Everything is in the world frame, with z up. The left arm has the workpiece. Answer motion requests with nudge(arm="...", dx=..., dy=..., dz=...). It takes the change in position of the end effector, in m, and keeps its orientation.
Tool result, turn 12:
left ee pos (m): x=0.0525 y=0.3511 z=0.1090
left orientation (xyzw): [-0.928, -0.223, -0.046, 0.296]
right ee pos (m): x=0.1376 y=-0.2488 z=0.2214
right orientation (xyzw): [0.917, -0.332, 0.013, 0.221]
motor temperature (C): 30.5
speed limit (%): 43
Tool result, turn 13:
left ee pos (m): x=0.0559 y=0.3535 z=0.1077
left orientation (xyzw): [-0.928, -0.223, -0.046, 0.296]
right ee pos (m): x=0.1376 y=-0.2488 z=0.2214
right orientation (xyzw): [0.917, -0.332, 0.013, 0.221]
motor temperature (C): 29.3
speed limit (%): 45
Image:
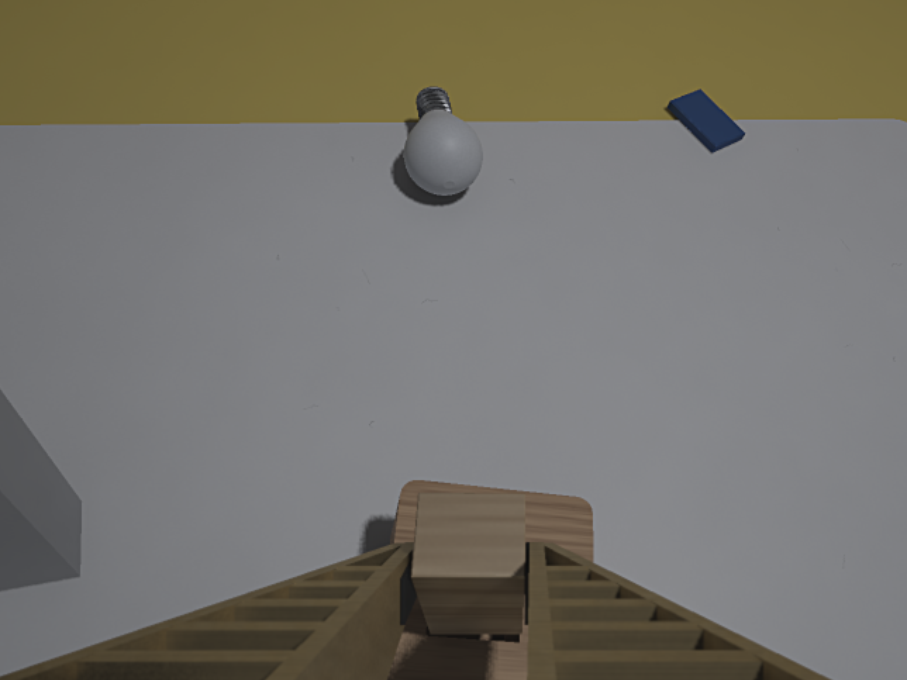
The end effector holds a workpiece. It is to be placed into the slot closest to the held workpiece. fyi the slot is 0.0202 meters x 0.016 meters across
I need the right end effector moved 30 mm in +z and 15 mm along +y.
nudge(arm="right", dx=0.0000, dy=0.0150, dz=0.0300)
